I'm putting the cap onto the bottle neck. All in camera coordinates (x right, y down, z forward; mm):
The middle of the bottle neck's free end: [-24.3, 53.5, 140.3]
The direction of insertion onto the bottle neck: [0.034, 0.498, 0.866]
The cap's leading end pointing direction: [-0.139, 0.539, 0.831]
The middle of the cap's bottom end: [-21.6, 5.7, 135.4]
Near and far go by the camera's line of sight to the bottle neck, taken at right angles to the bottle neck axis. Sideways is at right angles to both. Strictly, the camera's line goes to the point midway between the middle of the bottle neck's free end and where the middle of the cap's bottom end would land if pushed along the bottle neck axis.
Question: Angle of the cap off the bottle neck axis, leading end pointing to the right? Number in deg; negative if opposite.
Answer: -10
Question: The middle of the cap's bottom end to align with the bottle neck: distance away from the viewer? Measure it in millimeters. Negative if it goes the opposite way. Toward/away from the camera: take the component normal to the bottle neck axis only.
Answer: -31
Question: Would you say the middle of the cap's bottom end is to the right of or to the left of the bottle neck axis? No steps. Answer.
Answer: right
